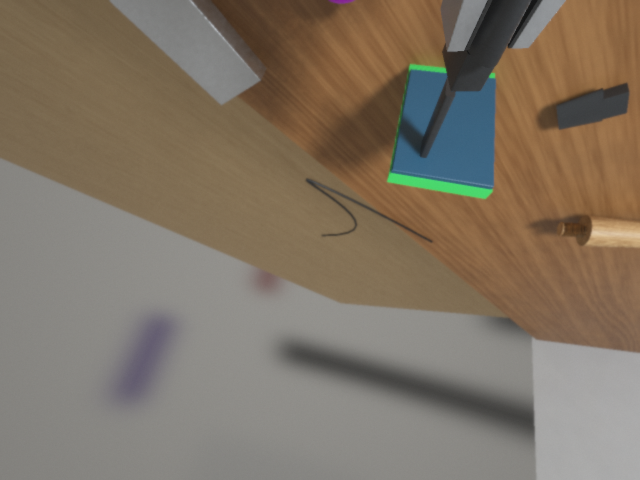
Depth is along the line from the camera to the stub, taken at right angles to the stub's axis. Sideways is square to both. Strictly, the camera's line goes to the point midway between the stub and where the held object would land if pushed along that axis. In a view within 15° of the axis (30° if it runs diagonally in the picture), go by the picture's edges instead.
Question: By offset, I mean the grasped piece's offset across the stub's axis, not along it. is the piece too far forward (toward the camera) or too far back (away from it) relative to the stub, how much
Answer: too far forward, 32.8 mm
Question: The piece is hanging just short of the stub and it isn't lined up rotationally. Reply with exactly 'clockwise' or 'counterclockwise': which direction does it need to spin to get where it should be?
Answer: clockwise
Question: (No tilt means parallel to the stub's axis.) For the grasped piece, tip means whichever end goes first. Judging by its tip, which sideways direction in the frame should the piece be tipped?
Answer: Right
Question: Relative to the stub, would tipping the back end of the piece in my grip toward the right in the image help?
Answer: No
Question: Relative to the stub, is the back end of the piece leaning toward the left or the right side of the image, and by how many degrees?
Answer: Toward the right side, 2 degrees
